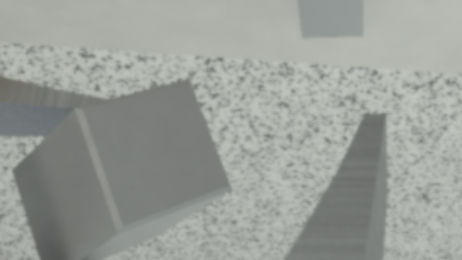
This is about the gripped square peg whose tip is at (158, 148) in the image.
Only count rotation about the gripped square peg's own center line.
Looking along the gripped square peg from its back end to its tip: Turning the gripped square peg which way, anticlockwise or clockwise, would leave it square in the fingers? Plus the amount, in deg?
30° anticlockwise
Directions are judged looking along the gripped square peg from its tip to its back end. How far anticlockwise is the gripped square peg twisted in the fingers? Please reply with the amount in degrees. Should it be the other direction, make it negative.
30
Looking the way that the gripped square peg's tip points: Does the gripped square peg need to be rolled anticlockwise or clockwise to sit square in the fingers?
Anticlockwise
